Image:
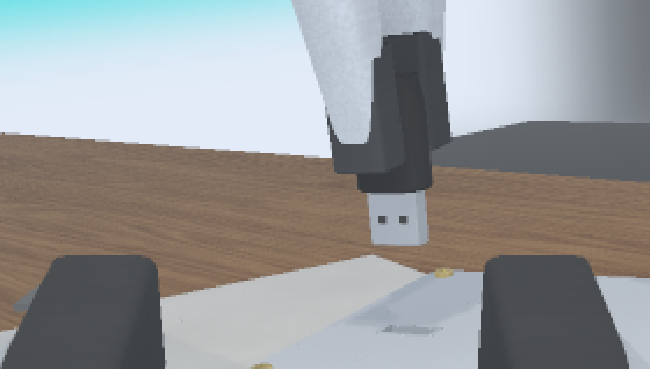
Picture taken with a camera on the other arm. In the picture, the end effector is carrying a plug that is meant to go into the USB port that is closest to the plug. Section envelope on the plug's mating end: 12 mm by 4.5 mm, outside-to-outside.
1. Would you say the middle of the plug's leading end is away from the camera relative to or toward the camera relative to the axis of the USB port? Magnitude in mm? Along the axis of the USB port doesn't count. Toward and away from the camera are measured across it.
0.1 mm away
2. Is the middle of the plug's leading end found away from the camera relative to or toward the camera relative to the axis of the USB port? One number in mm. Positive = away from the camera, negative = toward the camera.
+0.1
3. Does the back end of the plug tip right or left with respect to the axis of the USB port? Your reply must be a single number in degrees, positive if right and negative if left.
+0.4
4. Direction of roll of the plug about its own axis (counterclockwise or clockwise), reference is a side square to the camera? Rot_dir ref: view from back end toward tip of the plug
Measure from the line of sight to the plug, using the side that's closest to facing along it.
clockwise
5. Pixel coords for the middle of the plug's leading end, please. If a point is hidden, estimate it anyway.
(400, 243)
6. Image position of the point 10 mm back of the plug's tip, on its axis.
(396, 198)
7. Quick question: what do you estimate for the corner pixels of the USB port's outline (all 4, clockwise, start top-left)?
(379, 331), (390, 325), (438, 328), (427, 335)
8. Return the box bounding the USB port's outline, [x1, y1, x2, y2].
[379, 325, 438, 335]
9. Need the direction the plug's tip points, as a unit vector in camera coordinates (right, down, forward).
[0.10, 0.96, 0.26]
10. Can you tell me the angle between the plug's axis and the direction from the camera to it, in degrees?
77.7
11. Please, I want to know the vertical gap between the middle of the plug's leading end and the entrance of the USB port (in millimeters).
19.7
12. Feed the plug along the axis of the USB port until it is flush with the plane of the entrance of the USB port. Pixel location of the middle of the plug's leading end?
(409, 329)
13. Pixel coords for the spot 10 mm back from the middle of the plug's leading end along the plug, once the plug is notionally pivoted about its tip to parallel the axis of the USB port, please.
(396, 198)
